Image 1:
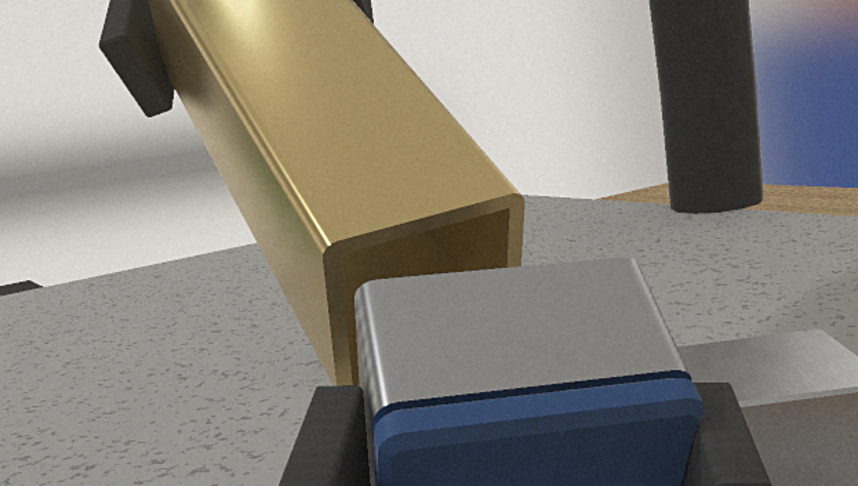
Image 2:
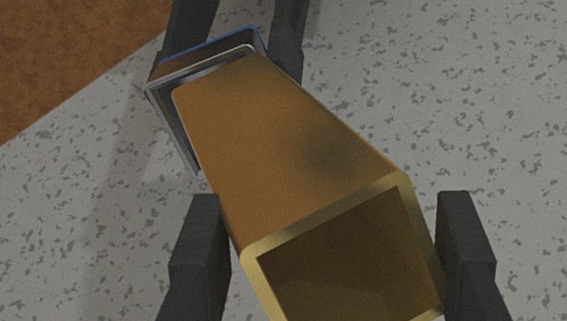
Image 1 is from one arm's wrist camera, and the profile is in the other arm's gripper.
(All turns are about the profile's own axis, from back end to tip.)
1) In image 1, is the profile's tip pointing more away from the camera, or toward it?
Toward
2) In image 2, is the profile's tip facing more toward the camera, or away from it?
Away
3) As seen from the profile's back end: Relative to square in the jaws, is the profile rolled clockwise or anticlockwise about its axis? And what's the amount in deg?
Anticlockwise, 20.7°
